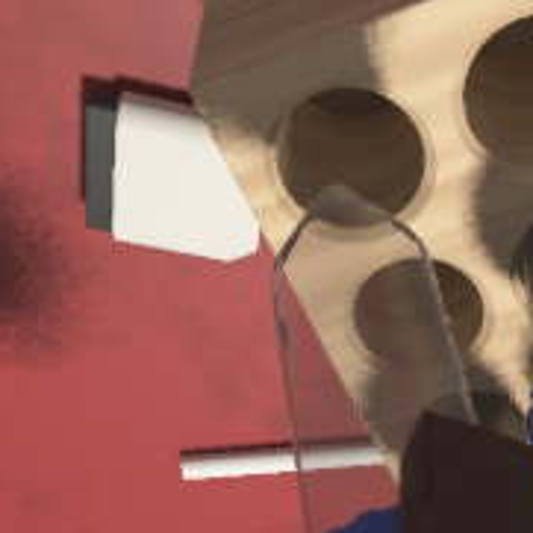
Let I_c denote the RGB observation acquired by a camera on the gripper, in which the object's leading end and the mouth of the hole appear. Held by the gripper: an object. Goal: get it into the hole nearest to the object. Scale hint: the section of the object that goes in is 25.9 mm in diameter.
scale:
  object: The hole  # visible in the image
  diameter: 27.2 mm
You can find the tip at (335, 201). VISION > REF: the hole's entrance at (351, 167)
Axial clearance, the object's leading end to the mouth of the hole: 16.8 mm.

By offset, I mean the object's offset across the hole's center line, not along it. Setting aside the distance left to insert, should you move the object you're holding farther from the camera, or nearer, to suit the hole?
Farther

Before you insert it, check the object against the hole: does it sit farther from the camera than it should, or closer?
Closer

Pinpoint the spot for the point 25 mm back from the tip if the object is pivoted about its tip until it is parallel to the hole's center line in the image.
(333, 288)

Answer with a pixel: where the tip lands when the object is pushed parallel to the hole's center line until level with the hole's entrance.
(336, 149)

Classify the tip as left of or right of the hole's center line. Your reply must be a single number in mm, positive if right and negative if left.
-3

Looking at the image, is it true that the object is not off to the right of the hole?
Yes

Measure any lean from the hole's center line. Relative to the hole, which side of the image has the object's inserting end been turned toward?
Left

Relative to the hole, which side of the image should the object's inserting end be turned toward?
Right

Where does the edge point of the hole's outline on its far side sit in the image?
(349, 234)

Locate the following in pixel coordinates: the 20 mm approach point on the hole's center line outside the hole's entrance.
(350, 229)

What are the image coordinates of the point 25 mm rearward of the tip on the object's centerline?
(354, 291)

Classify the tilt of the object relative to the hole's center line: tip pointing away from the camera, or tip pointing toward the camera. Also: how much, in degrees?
Toward, 1°

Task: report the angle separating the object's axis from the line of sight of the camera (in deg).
32°

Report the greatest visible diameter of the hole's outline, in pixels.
151 px

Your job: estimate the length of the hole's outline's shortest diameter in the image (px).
140 px

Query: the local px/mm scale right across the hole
5.6

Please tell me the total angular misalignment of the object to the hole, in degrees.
8°
